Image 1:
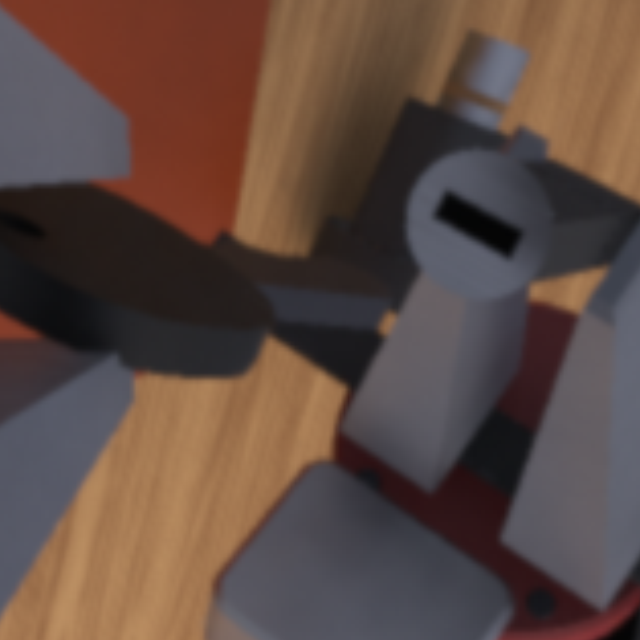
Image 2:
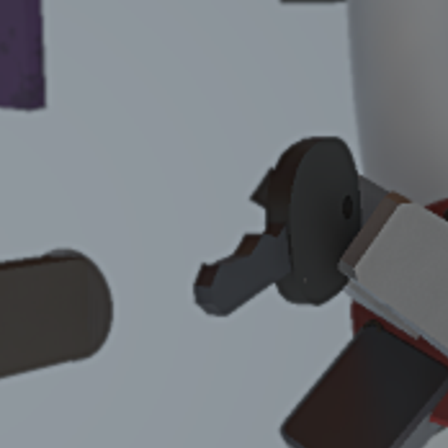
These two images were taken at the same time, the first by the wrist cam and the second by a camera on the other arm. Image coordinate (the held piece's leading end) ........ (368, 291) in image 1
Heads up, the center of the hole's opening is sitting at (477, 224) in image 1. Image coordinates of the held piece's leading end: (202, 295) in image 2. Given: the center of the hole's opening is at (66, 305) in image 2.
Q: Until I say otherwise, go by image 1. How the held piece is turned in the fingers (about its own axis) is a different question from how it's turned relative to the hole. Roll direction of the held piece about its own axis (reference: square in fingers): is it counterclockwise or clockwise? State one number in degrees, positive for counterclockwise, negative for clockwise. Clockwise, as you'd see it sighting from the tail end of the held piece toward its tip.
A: -27
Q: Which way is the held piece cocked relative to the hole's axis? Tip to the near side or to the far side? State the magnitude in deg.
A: near side, 9°
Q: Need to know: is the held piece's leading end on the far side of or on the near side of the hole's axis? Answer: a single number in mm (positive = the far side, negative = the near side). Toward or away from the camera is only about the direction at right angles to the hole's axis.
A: 2.1
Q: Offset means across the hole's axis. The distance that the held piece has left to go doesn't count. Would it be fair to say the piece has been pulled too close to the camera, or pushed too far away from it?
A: pushed
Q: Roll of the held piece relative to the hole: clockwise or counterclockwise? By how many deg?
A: 0°
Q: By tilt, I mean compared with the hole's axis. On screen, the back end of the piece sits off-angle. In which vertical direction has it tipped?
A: Up
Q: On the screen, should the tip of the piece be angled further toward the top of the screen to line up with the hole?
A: Yes
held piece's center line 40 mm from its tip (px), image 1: (43, 252)
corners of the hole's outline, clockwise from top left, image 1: (446, 188), (525, 231), (510, 261), (431, 217)
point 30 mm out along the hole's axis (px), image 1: (350, 239)
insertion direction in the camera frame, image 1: [0.57, 0.00, 0.82]
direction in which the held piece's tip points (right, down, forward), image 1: [0.70, 0.13, 0.71]
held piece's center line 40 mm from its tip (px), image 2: (327, 213)
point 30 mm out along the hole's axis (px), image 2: (198, 279)
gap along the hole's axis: 23.4 mm
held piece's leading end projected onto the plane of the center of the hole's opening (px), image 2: (97, 317)
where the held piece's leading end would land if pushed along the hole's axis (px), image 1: (465, 273)
